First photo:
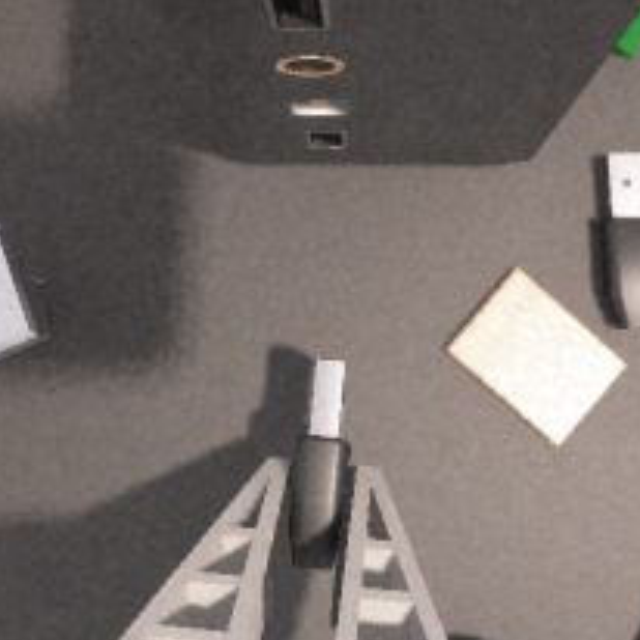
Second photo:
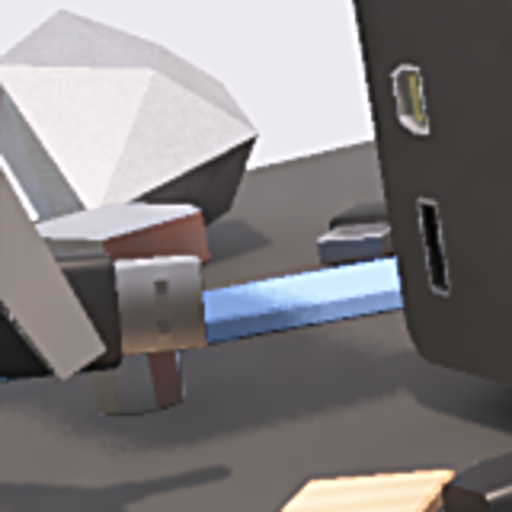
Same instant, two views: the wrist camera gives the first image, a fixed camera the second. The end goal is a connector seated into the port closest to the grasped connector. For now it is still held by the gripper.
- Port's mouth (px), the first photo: (326, 140)
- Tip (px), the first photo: (332, 363)
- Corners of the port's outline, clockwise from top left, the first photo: (308, 131), (340, 131), (343, 148), (313, 148)
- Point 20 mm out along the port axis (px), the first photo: (325, 263)
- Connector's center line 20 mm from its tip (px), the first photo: (320, 490)
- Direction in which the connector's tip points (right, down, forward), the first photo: [0.09, -1.00, -0.02]
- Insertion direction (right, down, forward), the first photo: [0.00, -0.99, -0.13]
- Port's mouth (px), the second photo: (434, 246)
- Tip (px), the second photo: (199, 301)
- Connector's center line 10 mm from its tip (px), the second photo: (125, 308)
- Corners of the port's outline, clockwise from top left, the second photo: (419, 202), (434, 205), (448, 291), (433, 287)
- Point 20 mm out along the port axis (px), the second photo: (303, 276)
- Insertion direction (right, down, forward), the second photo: [0.80, -0.26, 0.54]
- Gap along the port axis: 35.8 mm
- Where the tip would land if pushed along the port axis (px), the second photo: (437, 247)
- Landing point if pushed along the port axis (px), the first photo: (333, 140)

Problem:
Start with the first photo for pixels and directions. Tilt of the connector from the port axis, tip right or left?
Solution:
Right

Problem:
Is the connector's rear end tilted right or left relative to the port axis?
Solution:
Left

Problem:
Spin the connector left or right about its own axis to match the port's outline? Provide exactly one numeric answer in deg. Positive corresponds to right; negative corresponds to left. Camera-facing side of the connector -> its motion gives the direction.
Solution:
0.0

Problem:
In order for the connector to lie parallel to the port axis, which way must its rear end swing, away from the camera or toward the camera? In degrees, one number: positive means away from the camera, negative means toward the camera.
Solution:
6.0

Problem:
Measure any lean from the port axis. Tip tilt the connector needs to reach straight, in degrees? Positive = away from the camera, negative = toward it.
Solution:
-6.0°
